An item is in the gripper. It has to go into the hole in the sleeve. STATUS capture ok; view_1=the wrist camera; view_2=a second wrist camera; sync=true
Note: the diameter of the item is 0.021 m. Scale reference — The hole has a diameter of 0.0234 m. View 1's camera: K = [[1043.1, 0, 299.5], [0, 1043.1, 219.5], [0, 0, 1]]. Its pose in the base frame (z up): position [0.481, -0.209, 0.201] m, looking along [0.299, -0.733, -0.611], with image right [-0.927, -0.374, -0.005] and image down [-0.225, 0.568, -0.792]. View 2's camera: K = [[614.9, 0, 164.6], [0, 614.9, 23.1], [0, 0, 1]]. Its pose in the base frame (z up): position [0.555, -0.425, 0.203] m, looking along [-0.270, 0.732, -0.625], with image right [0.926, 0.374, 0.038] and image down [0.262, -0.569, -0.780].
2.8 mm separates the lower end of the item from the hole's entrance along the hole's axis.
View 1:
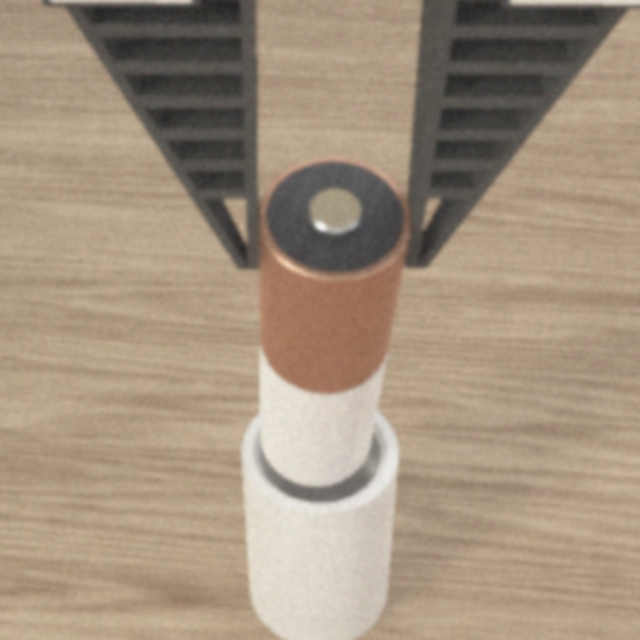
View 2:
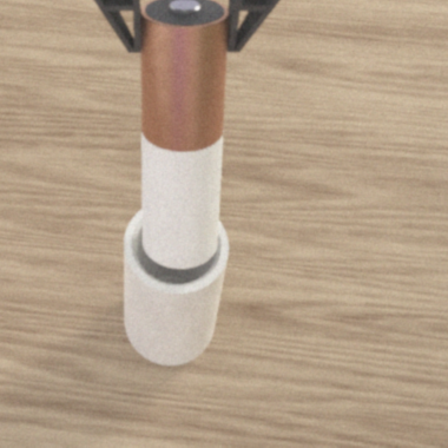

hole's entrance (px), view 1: [320, 448]
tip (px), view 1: [315, 434]
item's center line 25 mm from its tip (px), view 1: [321, 371]
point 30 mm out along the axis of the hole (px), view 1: [321, 335]
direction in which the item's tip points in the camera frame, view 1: [-0.03, 0.59, 0.80]
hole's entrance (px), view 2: [176, 242]
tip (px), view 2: [179, 241]
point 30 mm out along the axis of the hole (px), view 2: [182, 177]
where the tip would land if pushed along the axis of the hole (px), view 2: [179, 247]
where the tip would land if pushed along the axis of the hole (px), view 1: [315, 443]
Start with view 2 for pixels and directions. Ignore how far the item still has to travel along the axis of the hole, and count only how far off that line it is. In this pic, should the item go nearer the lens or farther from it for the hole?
Farther
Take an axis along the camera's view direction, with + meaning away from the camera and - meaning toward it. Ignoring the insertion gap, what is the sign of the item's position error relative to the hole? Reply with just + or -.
-
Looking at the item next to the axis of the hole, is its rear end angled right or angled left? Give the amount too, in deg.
3 deg left
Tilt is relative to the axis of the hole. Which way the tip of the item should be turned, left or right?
It should be turned to the left.
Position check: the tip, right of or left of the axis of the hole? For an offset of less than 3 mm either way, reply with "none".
none
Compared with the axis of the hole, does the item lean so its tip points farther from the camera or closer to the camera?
closer
